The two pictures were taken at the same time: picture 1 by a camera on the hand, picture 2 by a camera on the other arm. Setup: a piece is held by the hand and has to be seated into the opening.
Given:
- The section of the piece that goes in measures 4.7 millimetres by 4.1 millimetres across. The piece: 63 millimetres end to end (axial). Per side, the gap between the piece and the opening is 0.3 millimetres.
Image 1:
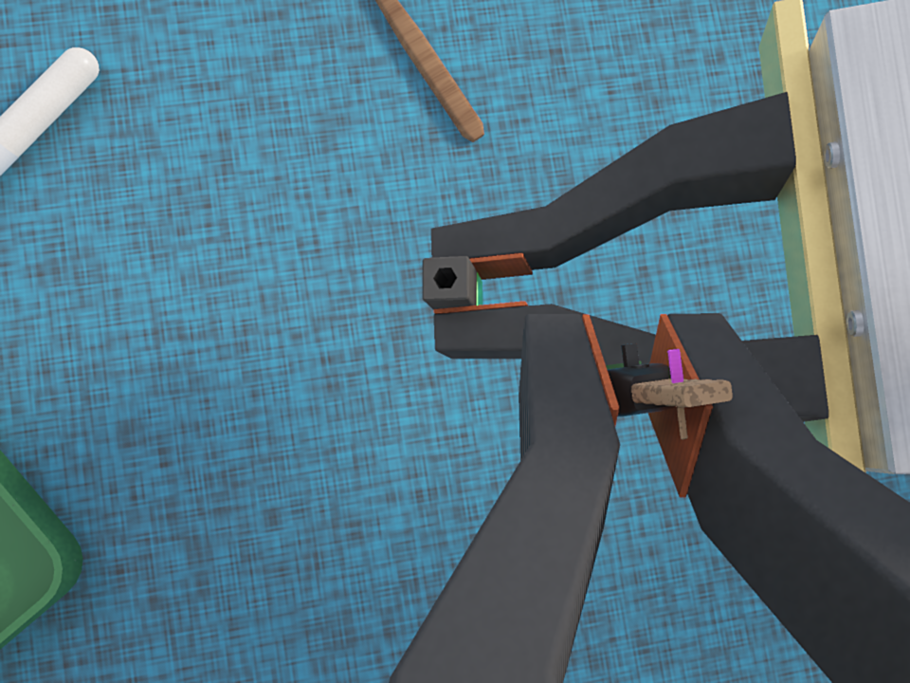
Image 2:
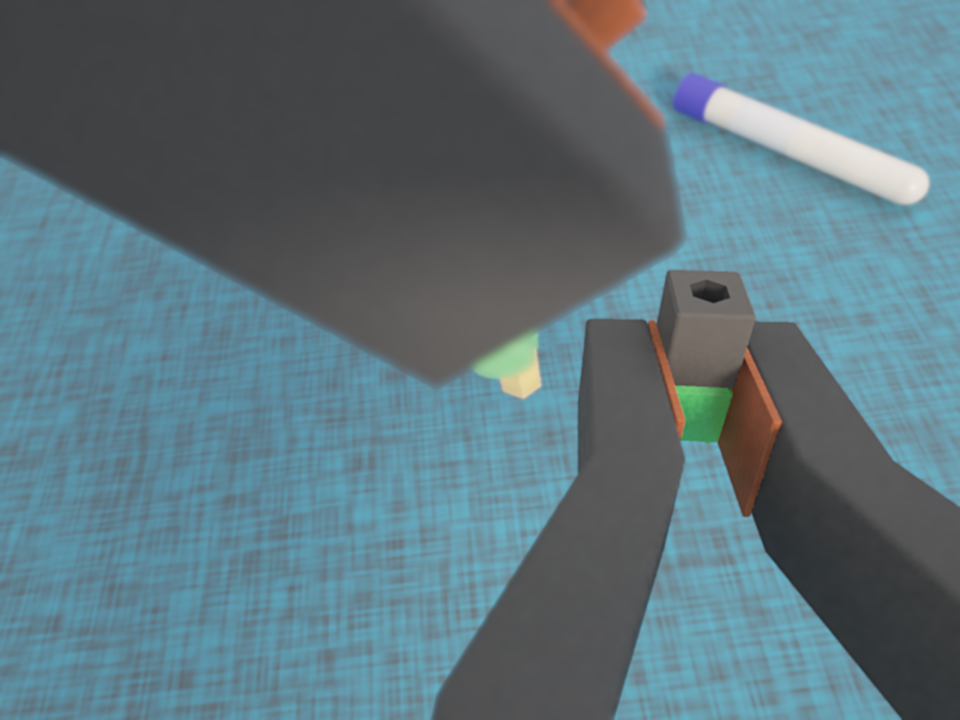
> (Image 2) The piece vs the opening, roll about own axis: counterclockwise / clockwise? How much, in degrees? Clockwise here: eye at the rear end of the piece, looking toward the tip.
Counterclockwise, 7°

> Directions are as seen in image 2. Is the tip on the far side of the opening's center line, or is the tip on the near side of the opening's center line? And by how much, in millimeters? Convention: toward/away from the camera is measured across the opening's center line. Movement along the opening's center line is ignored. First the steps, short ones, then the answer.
Image 2: tip at (521, 379), opening at (709, 291)
Image 1: tip at (536, 383), opening at (445, 278)
Let g be the gap along the axis, d the offset away from image 2's camera, and s the offset to the right in image 2
s ≈ -20.1 mm
In image 2 it looks -13.4 mm out along the axis: 0.84 g + 0.54 d + 0.07 s = -13.4
In image 1 it looks 1.3 mm across the axis (right is positive): -0.68 d + 0.73 s = 1.3
Solving: g = 0.8 mm, d = -23.5 mm
=> Near side, 23.5 mm

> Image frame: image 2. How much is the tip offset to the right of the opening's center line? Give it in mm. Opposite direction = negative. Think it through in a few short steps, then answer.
Tip at (521, 379), opening at (709, 291)
Gap along the axis ≈ 0.9 mm
Pushed straight in, it lands at (520, 385)
Its miss has a component of 171.0 px left
Scale that way ≈ 8.5 px/mm
Offset = 171.0 / 8.5 = 20.1 mm
=> -20.1

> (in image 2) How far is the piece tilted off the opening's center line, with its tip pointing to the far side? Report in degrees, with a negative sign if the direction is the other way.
23
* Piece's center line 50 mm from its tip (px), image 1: (654, 390)
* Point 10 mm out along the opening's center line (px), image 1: (435, 266)
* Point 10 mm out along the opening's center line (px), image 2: (726, 222)
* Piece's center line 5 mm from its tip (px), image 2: (516, 358)
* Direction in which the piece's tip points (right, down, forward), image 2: [0.14, 0.47, 0.87]
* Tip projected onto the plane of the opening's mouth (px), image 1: (536, 384)

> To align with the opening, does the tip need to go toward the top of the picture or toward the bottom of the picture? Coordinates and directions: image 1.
Up

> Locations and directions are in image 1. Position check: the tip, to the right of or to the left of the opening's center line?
Right
